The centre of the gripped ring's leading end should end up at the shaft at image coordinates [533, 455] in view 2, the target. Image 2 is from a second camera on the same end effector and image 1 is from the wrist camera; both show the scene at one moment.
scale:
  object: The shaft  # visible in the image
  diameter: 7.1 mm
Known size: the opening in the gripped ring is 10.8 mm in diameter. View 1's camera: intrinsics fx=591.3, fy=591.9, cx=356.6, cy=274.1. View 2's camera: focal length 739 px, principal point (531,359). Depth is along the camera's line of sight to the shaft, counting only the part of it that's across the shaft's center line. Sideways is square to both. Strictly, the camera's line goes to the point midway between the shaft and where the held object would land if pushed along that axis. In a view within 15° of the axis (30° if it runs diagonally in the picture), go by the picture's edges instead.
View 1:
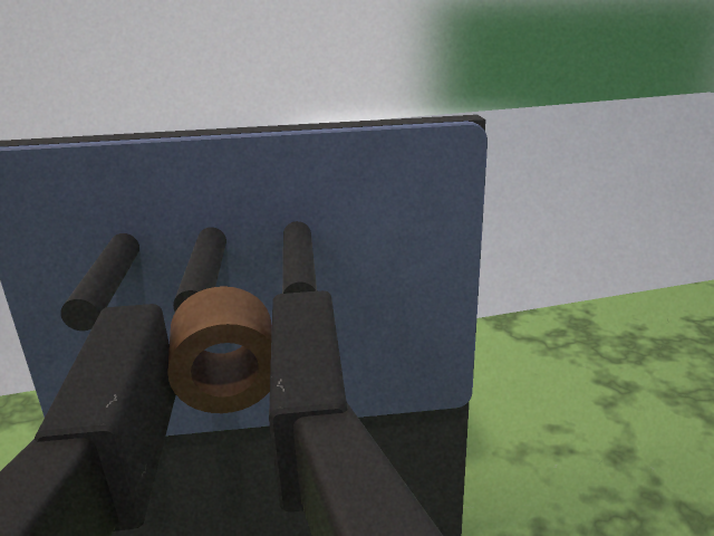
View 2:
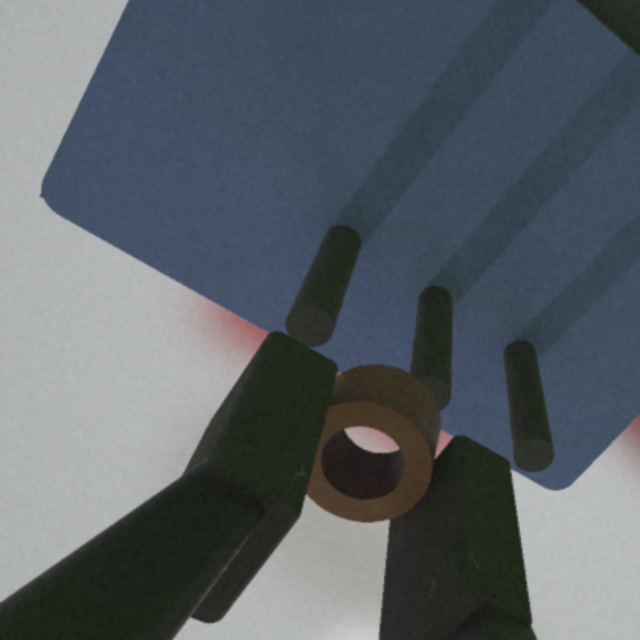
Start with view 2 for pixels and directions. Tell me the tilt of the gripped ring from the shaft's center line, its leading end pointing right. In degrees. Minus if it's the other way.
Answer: 4.0
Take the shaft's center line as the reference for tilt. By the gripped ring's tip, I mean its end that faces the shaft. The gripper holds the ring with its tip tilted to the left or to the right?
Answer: The tip is tilted to the right.
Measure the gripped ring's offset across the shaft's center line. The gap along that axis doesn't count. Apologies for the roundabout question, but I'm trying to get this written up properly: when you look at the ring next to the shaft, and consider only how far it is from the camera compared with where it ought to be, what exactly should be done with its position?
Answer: Move it farther from the camera
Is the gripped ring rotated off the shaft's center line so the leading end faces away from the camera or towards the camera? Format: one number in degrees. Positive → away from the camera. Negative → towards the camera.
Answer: 7.3
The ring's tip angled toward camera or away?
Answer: away
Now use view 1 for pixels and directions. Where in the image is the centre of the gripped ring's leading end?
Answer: (221,328)
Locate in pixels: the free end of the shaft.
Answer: (79,315)
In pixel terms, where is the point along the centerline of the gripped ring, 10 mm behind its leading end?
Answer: (224,361)
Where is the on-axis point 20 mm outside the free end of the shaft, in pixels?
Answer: (41,373)
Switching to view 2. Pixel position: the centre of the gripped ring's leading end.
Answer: (379,420)
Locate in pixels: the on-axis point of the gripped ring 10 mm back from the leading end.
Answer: (366,454)
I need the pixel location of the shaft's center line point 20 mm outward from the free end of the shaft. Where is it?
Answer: (545,537)
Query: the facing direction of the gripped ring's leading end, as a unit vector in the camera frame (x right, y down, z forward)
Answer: [-0.02, -0.38, 0.93]
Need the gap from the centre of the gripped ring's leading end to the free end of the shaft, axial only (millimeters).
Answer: 11.9 mm
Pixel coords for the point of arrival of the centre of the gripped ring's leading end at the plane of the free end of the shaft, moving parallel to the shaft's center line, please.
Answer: (386,377)
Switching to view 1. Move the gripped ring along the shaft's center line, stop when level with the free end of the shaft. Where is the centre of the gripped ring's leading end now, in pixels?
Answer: (227,298)
